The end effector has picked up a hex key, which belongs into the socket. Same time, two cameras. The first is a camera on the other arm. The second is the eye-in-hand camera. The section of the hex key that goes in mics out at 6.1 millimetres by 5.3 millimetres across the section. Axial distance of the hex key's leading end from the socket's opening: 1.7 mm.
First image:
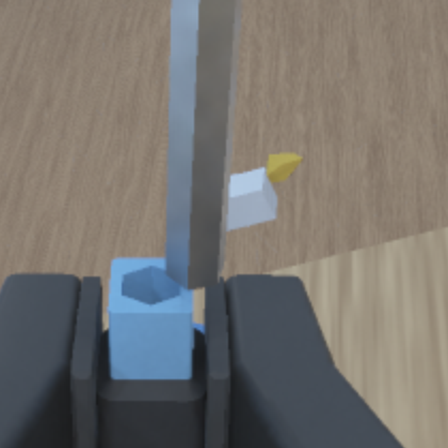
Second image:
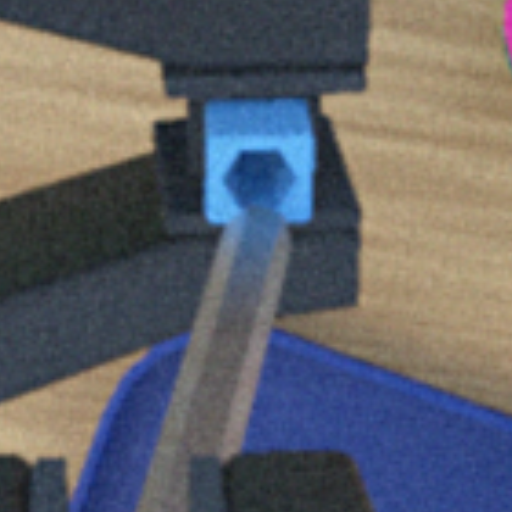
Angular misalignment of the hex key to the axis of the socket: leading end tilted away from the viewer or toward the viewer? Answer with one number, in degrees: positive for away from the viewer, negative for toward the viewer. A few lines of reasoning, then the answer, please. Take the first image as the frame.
If it were straight, the hex key would be seen about 55° from end-on
It's seen about 45° from end-on
Its rear end leans 55 - 45 = 10° toward the viewer, so its leading end points away from the viewer
=> +10

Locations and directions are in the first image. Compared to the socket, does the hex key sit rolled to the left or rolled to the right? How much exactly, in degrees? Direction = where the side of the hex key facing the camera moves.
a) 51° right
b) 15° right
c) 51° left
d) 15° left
d

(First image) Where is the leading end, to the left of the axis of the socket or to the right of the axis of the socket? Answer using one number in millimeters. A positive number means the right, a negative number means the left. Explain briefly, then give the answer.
Leading end at [194, 271], socket at [151, 285]
Gap along the axis ≈ 1.7 mm
Pushed straight in, it lands at [194, 285]
Its miss has a component of 43.2 px to the right
Scale that way ≈ 9.98 px/mm
Offset = 43.2 / 9.98 = 4.3 mm
=> +4.3
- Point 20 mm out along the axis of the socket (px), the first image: [149, 106]
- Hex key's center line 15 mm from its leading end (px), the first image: [200, 155]
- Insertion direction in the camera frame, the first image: [0.00, 0.84, 0.55]
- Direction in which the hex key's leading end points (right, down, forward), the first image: [-0.01, 0.73, 0.68]
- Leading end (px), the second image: [259, 232]
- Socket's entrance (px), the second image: [259, 179]
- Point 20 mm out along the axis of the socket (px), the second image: [271, 284]
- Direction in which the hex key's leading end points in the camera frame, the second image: [0.17, -0.51, 0.85]
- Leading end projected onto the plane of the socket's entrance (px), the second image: [258, 223]
